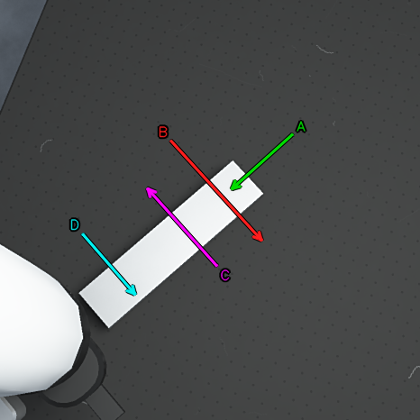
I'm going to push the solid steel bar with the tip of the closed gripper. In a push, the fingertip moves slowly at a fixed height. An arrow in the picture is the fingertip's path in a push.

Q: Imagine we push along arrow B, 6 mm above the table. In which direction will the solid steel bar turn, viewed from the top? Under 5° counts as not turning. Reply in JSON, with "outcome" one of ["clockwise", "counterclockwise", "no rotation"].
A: {"outcome": "clockwise"}
